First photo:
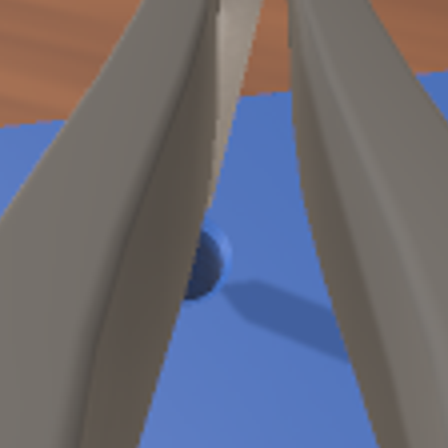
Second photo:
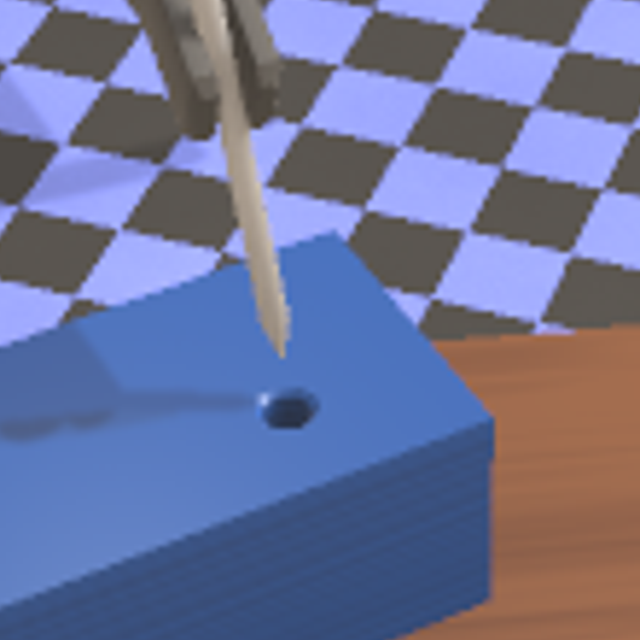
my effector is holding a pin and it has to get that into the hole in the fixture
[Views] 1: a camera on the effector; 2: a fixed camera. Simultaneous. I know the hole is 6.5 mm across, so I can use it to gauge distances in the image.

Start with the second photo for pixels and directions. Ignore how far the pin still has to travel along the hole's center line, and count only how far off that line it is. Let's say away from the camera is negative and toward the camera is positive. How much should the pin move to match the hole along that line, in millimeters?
+1 mm
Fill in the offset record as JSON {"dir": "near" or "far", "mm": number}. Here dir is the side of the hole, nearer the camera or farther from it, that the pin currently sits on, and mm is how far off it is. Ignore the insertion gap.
{"dir": "far", "mm": 1}
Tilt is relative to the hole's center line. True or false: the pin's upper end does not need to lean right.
false
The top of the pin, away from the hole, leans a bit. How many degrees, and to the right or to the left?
8° to the left
